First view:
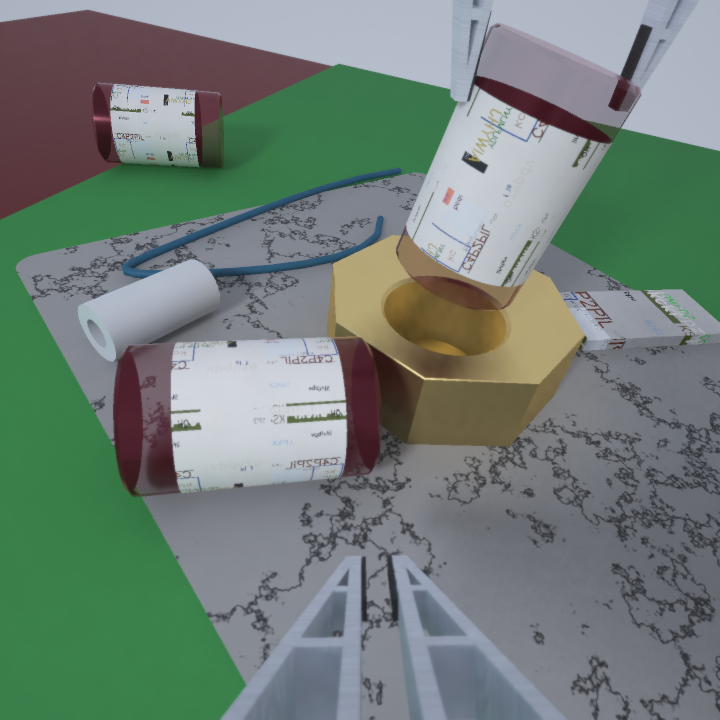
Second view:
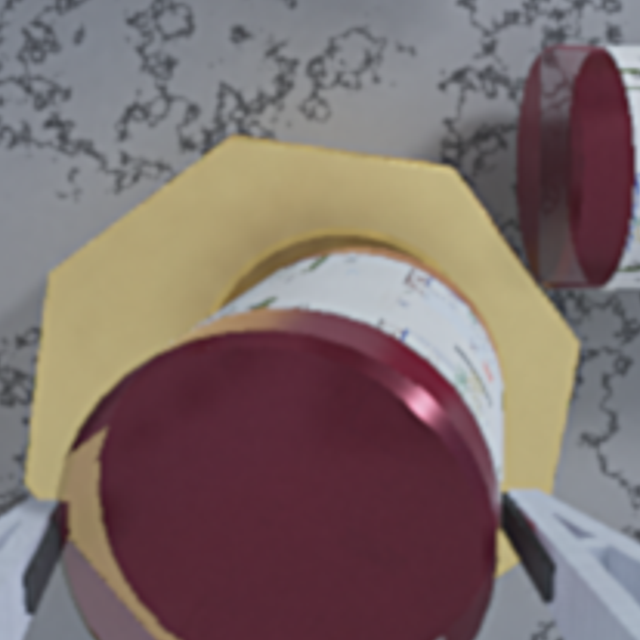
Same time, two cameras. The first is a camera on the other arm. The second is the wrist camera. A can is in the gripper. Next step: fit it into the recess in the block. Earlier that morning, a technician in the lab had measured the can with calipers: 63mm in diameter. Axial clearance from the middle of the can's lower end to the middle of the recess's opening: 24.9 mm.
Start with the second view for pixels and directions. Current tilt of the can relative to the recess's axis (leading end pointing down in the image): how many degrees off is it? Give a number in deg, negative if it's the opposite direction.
0
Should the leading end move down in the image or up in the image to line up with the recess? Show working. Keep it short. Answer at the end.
Leading end at [360, 386], recess at [340, 369]
Gap along the axis ≈ 24.9 mm
Pushed straight in, it lands at [351, 362]
Its miss has a component of 6.6 px up in the image
Scale that way ≈ 3.99 px/mm
Offset = 6.6 / 3.99 = 1.7 mm
Answer: Down
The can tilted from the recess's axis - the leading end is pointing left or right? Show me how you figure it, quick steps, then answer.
Leading end at [360, 386]
50 mm back along its center line: [324, 451]
If it were straight, that would be at [385, 452]
The difference has a component of 60.7 px left
At about 5.6 px/mm, that's 60.7 / 5.6 = 10.8 mm
Its back end leans asin(10.8 / 50) = 12° that way, so its leading end points right
Answer: Right
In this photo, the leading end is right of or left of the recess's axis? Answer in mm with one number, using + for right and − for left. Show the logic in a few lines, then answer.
Leading end at [360, 386], recess at [340, 369]
Gap along the axis ≈ 24.9 mm
Pushed straight in, it lands at [351, 362]
Its miss has a component of 10.3 px right
Scale that way ≈ 4.11 px/mm
Offset = 10.3 / 4.11 = 2.5 mm
Answer: 2.5
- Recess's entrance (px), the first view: [446, 312]
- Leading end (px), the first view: [453, 274]
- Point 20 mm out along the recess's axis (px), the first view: [455, 280]
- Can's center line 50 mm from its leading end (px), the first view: [503, 179]
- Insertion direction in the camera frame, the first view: [-0.12, 0.74, 0.66]
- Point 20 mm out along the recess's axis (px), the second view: [347, 388]
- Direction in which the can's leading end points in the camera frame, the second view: [0.22, 0.02, 0.98]
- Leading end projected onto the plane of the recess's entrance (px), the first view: [442, 314]
